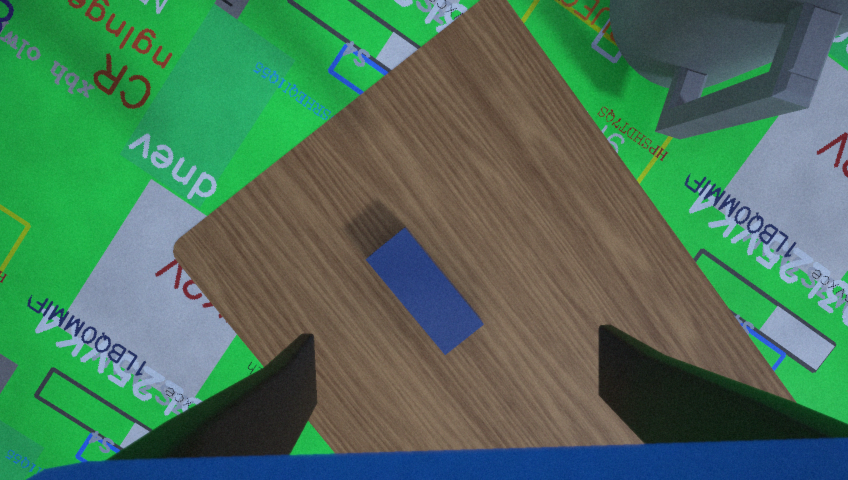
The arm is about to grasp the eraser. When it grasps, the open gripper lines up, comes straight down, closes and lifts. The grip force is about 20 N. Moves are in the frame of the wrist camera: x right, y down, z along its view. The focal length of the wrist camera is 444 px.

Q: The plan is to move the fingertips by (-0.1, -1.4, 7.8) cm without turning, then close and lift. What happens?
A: It's held firmly, and lifts cleanly.
